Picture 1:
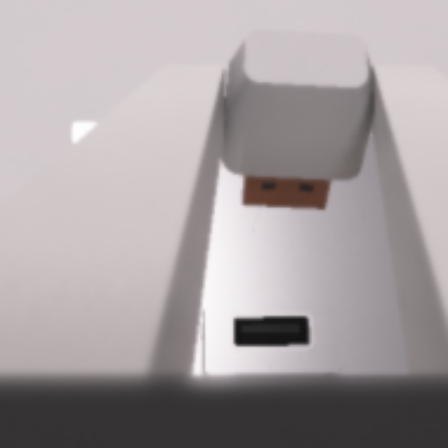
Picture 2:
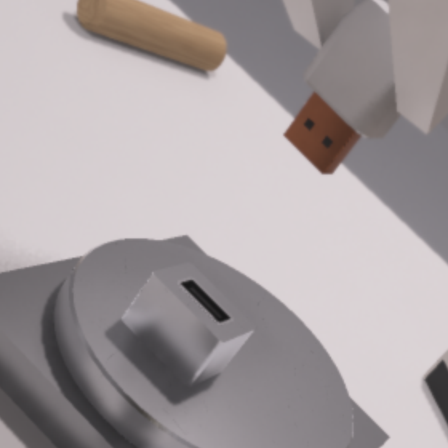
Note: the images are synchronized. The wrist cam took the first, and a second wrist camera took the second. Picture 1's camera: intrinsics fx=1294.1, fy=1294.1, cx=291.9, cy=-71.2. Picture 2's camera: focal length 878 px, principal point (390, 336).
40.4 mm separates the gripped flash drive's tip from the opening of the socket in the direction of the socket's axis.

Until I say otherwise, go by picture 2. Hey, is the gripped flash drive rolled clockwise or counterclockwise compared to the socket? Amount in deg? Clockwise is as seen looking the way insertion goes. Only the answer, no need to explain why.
Clockwise, 3°
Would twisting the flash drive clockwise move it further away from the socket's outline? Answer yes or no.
Yes
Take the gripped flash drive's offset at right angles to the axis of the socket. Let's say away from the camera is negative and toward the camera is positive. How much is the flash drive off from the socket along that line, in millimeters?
-2 mm
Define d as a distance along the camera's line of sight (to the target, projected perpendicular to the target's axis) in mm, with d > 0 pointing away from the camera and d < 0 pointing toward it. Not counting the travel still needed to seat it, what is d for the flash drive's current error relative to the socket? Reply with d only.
2
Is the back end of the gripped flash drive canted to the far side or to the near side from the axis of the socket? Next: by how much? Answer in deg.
0°
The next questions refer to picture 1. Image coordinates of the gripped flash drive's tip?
(283, 194)
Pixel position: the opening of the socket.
(271, 331)
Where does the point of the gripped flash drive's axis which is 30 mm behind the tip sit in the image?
(304, 68)
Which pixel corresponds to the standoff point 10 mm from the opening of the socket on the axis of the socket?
(276, 302)
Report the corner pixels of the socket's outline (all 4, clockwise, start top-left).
(232, 316), (308, 316), (310, 345), (233, 346)
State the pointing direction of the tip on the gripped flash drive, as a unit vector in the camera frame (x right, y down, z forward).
[-0.09, 0.68, 0.72]
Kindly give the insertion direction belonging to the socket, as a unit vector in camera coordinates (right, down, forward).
[-0.09, 0.68, 0.72]
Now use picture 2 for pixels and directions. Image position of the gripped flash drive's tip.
(307, 155)
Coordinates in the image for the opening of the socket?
(205, 301)
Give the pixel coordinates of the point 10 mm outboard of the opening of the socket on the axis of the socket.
(229, 268)
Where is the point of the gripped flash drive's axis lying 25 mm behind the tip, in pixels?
(381, 54)
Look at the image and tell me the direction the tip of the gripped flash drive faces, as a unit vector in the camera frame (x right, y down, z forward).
[-0.60, 0.69, 0.41]
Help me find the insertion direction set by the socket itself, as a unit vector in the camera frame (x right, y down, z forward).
[-0.60, 0.69, 0.41]
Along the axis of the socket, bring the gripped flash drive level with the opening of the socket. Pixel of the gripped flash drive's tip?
(204, 295)
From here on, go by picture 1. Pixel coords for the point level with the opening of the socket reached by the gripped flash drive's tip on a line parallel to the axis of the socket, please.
(262, 324)
